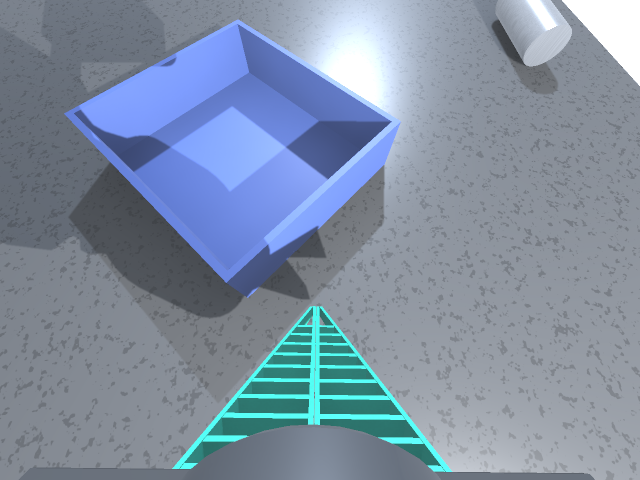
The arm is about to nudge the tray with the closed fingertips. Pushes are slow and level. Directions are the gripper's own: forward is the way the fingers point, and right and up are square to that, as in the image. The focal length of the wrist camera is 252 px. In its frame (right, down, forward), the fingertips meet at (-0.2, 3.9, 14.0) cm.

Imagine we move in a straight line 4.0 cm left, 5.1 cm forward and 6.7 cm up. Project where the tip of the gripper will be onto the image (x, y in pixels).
(259, 182)

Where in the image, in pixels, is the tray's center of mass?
(245, 149)

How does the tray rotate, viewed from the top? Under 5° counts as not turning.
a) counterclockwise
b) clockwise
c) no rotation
c
